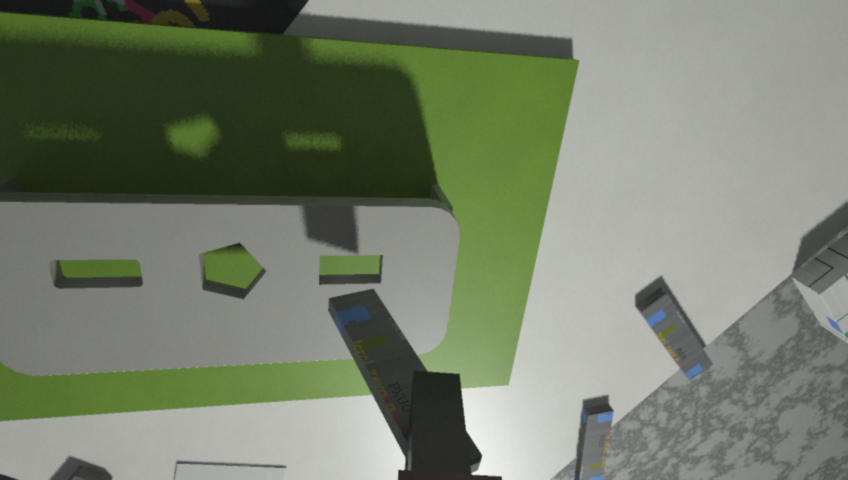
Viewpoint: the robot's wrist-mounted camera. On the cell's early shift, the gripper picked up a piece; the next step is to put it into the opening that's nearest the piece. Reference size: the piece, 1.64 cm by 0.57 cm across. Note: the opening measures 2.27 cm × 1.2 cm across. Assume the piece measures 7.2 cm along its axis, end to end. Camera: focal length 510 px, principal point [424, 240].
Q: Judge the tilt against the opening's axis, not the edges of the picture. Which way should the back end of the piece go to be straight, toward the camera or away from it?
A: Toward the camera, by 11°.
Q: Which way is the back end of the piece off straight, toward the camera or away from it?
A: Away from the camera, by 11°.
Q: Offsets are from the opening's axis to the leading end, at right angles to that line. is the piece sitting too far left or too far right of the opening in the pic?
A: too far left
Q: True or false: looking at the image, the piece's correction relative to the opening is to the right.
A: True
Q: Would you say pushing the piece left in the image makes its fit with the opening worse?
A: Yes
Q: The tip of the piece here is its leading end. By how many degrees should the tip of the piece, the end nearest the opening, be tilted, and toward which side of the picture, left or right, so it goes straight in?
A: 16° to the right
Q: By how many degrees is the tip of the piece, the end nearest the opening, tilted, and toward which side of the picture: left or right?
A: 16° to the left
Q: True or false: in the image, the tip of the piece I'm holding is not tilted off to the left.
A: False
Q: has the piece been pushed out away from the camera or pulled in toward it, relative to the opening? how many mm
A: pushed out away from the camera, 4.2 mm
